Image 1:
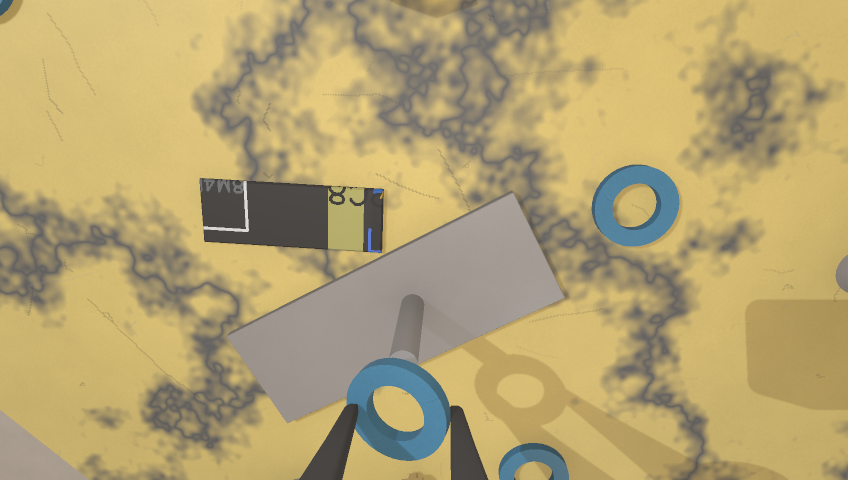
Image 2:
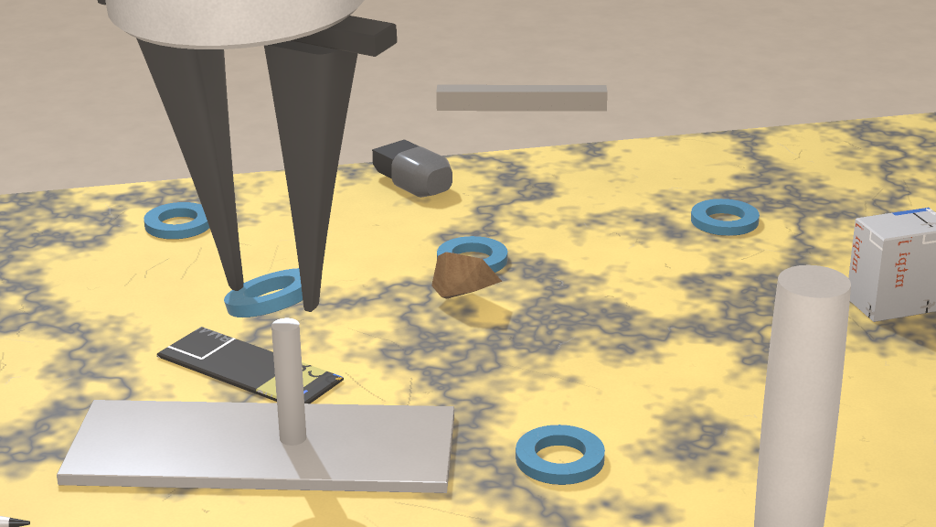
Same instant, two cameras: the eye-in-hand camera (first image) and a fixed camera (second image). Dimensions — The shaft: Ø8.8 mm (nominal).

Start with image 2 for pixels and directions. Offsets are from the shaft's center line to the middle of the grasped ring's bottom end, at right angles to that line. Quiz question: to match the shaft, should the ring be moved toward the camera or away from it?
Away from it

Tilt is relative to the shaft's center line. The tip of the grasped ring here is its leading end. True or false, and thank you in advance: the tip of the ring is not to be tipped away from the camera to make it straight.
False

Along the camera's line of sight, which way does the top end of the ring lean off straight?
Away from the camera

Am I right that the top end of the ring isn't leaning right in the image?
Yes

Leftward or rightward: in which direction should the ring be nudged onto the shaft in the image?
Rightward
